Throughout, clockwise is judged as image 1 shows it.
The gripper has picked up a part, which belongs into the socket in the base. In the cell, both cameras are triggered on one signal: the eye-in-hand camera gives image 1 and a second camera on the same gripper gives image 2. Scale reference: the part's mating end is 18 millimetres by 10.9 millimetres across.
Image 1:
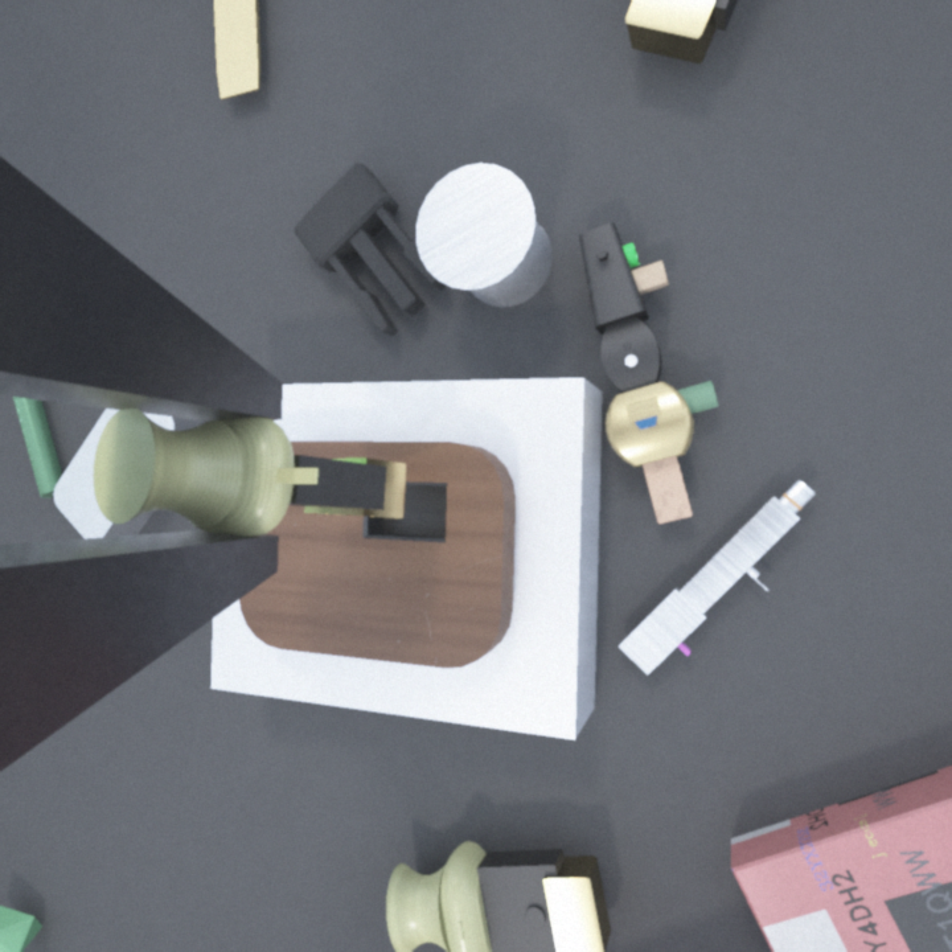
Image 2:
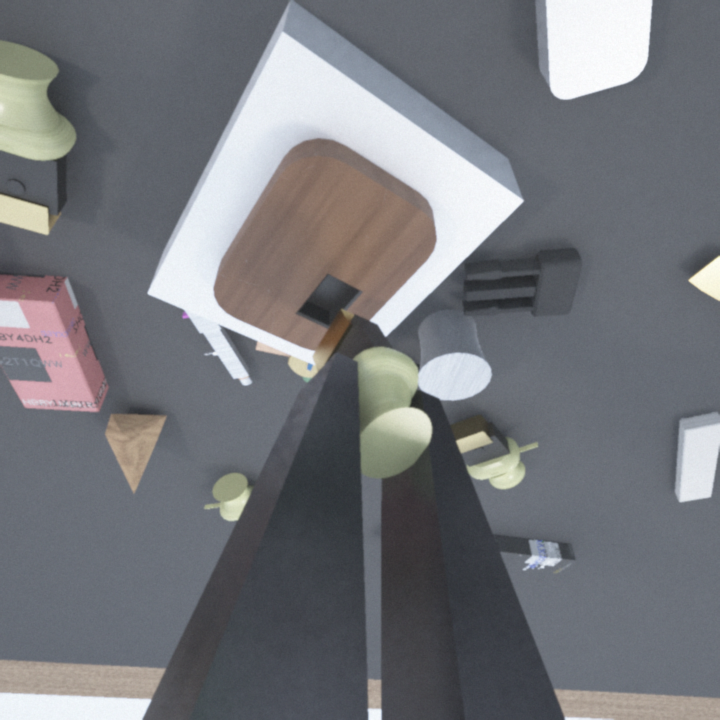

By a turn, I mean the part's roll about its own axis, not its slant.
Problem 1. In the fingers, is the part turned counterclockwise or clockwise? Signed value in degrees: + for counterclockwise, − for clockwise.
+1
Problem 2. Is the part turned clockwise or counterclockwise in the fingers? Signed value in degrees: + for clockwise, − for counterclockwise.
-1
